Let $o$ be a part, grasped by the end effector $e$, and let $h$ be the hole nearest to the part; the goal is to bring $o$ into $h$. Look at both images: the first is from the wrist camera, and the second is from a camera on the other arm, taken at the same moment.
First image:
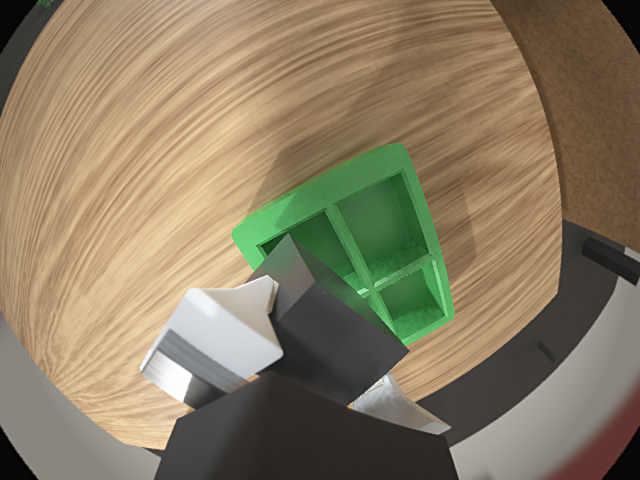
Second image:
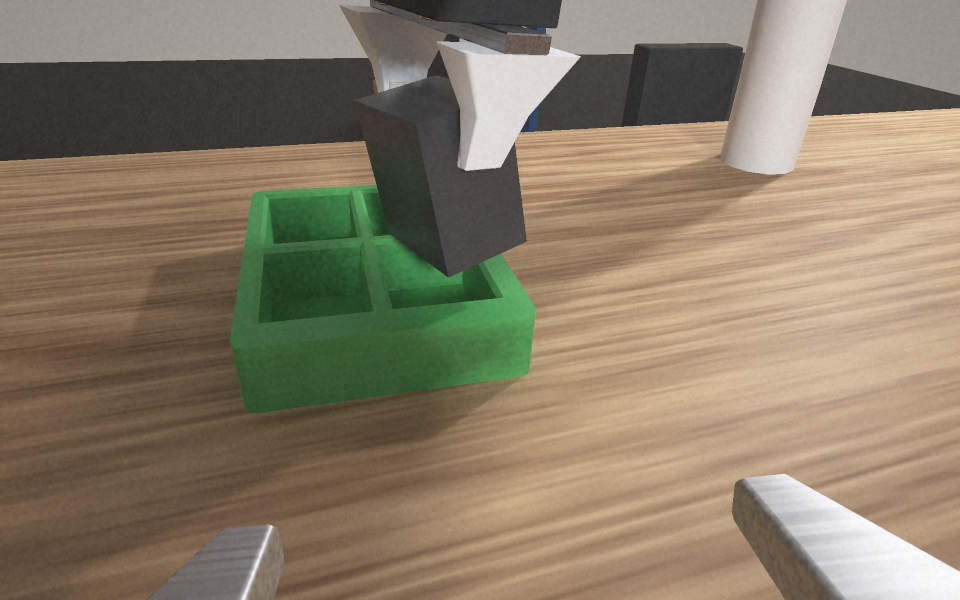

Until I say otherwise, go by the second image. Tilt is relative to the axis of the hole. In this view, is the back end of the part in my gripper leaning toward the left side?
Yes

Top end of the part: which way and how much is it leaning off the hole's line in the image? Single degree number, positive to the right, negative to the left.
-11°

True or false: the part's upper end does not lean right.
true

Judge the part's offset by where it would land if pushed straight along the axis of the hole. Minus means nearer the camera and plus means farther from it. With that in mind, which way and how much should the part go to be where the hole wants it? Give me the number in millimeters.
-2.2 mm

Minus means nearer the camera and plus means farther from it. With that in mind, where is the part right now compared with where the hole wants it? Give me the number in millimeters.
+2.2 mm

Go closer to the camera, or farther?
Closer.

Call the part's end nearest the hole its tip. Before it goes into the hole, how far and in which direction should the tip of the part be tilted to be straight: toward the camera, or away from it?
2° toward the camera

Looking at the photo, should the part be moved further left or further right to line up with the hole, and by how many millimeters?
Further left, 9.8 mm

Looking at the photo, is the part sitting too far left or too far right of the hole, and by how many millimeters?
Too far right, 9.8 mm

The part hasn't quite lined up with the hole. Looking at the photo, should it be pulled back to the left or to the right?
It should be pulled back to the left.

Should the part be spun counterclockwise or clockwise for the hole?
Clockwise

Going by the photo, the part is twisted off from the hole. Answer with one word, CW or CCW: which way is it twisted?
CCW

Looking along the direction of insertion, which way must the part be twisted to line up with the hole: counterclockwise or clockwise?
clockwise
